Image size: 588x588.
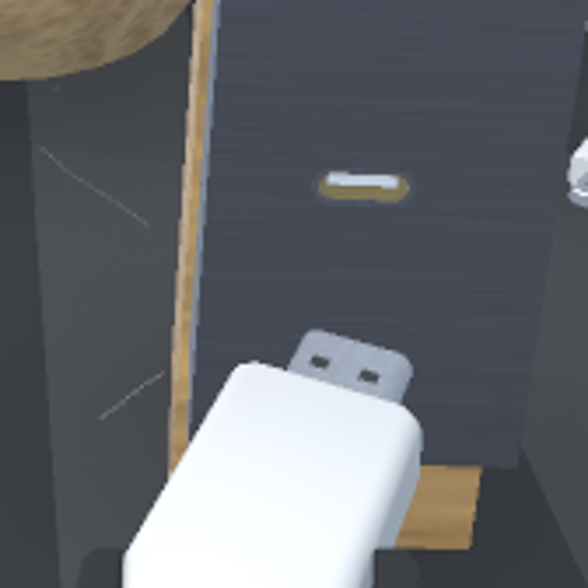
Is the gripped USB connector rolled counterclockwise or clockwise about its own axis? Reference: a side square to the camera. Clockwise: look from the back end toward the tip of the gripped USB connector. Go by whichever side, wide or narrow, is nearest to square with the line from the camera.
Counterclockwise

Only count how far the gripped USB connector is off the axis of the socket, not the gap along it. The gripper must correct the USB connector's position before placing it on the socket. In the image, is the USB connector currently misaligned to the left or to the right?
To the left

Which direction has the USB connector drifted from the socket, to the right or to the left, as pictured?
It has drifted to the left.

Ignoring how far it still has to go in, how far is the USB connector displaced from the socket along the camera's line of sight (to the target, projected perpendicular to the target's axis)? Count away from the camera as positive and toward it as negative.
-7 mm

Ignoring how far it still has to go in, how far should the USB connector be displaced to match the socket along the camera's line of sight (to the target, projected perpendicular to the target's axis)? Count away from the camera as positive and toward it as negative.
+7 mm

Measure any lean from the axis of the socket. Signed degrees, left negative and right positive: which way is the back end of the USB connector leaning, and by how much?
-24°

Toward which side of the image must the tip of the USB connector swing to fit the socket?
Left
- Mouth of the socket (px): (363, 187)
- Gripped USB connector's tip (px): (358, 353)
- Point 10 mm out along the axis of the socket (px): (376, 254)
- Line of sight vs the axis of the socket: 35 degrees
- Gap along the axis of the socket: 30 mm
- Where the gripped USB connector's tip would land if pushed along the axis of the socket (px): (325, 126)
